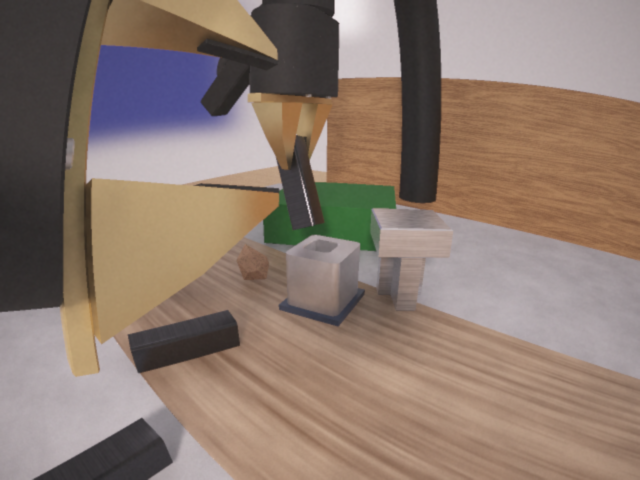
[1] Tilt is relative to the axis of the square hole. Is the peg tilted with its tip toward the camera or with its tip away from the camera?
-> It's tilted 19° with its tip toward the camera.
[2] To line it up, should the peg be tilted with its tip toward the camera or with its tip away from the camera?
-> Tilt it 19° with its tip away from the camera.
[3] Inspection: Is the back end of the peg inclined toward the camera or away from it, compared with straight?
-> The back end is inclined 19° away from the camera.
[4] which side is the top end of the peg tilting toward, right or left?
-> left
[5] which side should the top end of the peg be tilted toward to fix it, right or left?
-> right
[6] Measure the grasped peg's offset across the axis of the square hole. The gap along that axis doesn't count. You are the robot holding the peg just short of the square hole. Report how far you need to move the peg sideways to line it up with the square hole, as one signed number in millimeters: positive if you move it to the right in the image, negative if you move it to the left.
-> +9.8 mm
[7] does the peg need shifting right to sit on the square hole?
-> yes
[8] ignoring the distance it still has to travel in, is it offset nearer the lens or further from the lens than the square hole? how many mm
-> further from the lens, 5.8 mm
